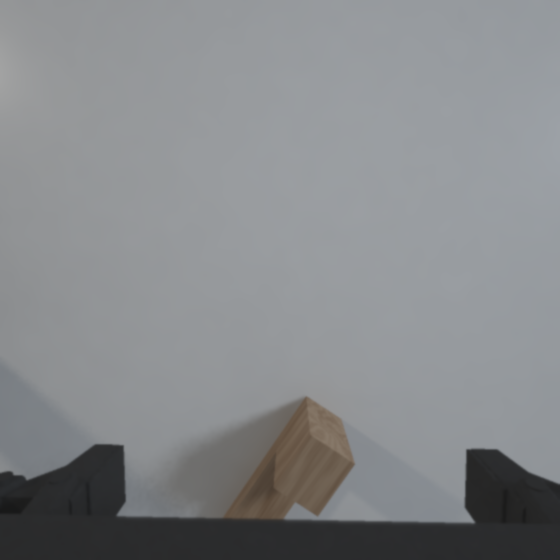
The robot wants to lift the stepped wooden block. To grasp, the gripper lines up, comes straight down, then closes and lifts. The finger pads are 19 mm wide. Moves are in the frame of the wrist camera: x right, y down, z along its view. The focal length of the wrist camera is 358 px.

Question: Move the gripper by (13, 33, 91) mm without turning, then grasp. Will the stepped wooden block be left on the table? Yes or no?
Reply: No
